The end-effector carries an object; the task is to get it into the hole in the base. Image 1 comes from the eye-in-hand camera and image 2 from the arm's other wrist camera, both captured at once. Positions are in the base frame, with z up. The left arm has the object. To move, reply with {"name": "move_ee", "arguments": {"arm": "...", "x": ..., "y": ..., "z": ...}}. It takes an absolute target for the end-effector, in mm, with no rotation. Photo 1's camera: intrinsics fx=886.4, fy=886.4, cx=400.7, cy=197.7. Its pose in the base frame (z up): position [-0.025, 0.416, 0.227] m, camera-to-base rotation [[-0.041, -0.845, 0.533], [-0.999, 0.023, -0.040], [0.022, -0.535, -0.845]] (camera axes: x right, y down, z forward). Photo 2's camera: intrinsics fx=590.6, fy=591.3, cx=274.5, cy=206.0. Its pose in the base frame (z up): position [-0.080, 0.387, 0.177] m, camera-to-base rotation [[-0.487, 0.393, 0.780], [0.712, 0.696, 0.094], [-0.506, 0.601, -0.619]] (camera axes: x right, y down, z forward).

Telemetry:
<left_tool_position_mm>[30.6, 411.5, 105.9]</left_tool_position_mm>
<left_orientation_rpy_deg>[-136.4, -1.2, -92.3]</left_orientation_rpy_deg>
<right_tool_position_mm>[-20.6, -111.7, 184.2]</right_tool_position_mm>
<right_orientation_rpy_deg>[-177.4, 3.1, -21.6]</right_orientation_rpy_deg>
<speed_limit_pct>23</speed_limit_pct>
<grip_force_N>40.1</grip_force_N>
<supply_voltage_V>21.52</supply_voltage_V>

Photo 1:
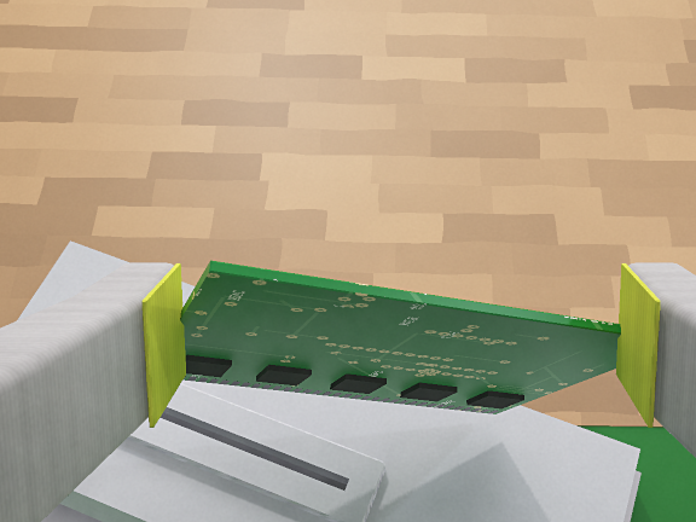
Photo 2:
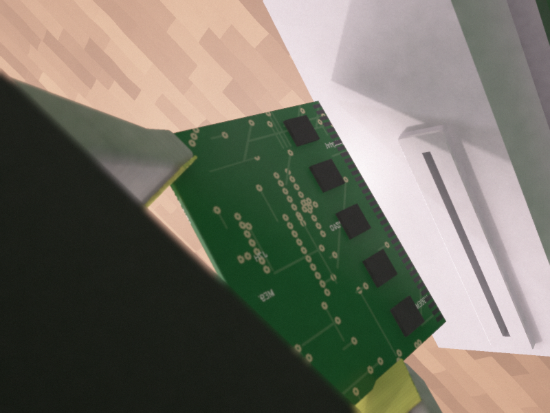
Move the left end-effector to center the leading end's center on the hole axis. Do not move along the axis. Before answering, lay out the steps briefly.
Now at [30.6, 411.5, 105.9]
Move by [0.0, 31.1, 0.0]
x: 30.6 + 0.0 = 30.6
y: 411.5 + 31.1 = 442.6
z: 105.9 + 0.0 = 105.9
So: {"name": "move_ee", "arguments": {"arm": "left", "x": 30.6, "y": 442.6, "z": 105.9}}
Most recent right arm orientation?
[-177.4, 3.1, -21.6]
